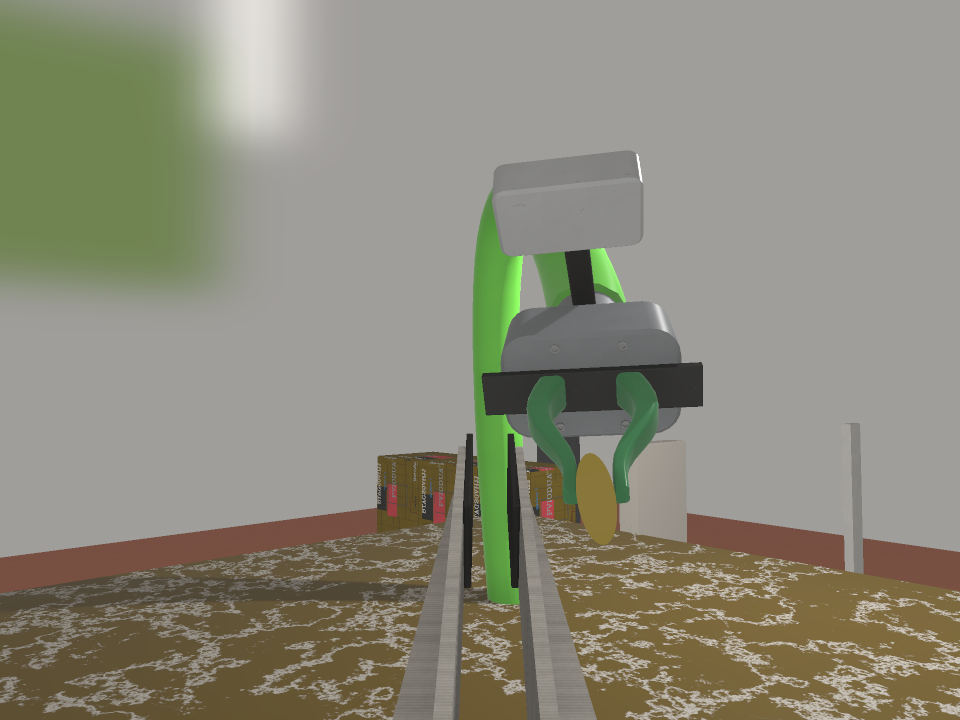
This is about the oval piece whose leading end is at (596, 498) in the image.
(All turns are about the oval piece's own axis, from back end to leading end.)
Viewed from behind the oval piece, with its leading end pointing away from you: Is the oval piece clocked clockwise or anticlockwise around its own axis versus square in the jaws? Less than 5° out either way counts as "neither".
clockwise
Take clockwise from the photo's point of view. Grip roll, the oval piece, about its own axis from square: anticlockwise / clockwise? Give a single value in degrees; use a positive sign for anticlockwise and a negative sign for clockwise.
7
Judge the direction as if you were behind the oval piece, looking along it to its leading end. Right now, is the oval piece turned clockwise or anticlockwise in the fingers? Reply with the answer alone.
clockwise
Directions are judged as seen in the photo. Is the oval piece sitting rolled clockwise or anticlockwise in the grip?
anticlockwise
